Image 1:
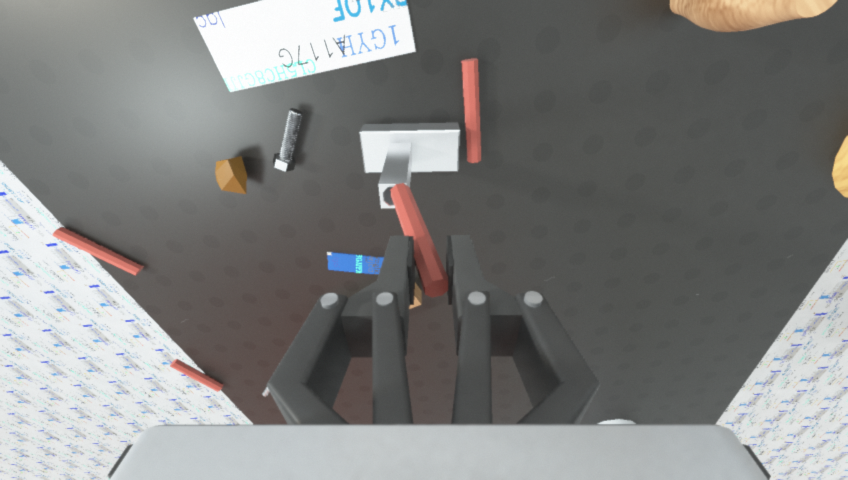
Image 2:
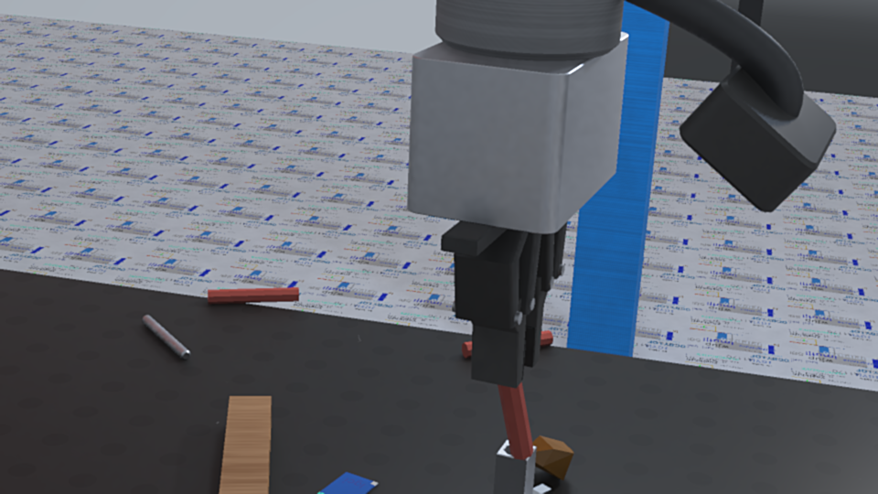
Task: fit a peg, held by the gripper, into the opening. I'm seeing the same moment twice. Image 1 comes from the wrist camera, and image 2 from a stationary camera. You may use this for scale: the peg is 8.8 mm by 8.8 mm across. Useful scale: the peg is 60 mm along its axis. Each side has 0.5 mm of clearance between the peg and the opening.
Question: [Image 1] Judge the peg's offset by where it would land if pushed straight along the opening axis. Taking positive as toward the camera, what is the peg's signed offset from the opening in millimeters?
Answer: +4.2 mm
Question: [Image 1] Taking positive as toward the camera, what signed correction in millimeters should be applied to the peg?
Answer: -4.2 mm
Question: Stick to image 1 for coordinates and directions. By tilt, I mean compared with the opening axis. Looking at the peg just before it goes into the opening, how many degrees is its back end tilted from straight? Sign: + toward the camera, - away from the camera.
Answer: -4°
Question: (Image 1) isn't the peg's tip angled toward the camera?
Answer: yes
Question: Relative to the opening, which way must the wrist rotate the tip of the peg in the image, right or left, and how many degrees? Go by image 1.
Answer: Right, 17 degrees
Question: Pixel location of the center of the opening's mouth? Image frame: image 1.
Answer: [393, 196]
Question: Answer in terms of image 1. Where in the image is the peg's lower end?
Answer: [400, 191]
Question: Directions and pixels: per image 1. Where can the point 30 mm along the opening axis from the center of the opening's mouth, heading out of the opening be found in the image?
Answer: [387, 231]
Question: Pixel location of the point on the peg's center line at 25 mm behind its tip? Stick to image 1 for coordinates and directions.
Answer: [412, 224]
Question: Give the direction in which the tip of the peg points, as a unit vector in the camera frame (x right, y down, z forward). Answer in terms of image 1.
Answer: [-0.26, -0.65, 0.71]
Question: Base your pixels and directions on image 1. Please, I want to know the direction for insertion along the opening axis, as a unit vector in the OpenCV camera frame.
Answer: [0.01, -0.58, 0.82]
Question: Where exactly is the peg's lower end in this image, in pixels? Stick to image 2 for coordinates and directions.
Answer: [522, 452]
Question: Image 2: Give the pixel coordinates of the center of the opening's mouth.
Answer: [516, 449]
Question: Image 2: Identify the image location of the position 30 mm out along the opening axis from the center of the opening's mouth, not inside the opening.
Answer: [521, 384]
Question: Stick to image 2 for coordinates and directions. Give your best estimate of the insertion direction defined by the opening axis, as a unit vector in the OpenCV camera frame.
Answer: [-0.05, 0.94, 0.34]
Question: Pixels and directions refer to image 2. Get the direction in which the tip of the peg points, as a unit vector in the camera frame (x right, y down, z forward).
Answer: [0.17, 0.84, 0.52]
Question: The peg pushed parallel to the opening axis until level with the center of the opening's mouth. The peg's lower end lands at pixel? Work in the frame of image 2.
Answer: [521, 455]
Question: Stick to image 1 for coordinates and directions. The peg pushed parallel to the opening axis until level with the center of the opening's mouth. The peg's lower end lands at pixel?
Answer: [400, 190]
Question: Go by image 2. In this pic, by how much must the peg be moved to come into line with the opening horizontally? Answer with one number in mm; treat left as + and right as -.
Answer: +2.4 mm
